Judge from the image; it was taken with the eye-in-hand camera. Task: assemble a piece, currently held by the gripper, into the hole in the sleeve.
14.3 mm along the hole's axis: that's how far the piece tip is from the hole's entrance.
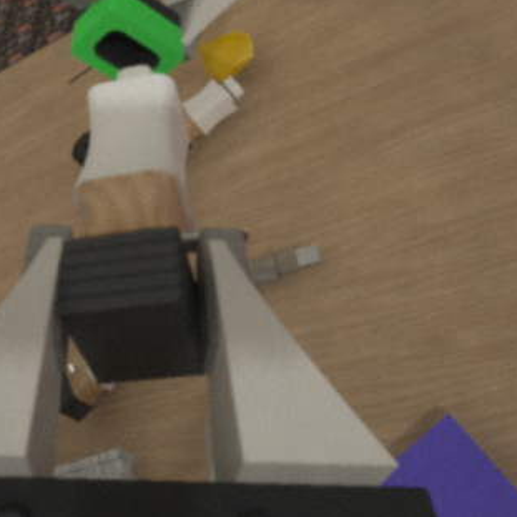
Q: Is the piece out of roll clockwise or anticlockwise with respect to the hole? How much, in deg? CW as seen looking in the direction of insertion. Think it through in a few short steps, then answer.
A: Across its tip, its midline runs from x=123, y=93 to x=156, y=87
Matched to the hole, that would run from x=129, y=100 to x=151, y=79
So it's rolled about 36° clockwise
So: clockwise, 36°
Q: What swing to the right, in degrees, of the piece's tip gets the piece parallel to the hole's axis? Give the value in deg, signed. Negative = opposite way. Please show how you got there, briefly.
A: Tip at x=140, y=90
50 mm back along its center line: x=137, y=225
If it were straight, that would be at x=140, y=237
The difference has a component of 3.4 px to the left
At about 4.29 px/mm, that's 3.4 / 4.29 = 0.8 mm
Its rear end leans asin(0.8 / 50) = 1° that way, so its tip points to the right
So: -1
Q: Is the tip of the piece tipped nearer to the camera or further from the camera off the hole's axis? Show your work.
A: If it were straight, the piece would be seen about 44° from end-on
It's seen about 39° from end-on
Its rear end leans 44 - 39 = 5° nearer to the camera, so its tip points further from the camera
So: further
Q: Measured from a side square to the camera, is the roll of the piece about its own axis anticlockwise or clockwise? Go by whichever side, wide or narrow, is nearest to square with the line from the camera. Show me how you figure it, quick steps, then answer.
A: Across its tip, its midline runs from x=123, y=93 to x=156, y=87
Square to the camera, that would run from x=123, y=89 to x=157, y=90
So it's rolled about 15° anticlockwise
So: anticlockwise
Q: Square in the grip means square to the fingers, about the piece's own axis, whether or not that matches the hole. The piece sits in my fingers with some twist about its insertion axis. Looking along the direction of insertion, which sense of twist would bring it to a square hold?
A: Clockwise
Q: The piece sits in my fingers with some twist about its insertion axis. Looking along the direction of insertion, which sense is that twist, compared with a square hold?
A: Counterclockwise
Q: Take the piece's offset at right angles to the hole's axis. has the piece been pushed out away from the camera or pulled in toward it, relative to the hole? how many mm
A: pushed out away from the camera, 1.8 mm
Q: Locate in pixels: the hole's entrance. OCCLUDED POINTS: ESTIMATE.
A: x=127, y=55
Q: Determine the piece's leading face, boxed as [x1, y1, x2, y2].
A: [116, 63, 163, 114]
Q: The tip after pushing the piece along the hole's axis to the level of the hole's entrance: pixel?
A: x=140, y=59
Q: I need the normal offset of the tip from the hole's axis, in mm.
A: 4.7 mm
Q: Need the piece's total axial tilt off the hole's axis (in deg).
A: 5°
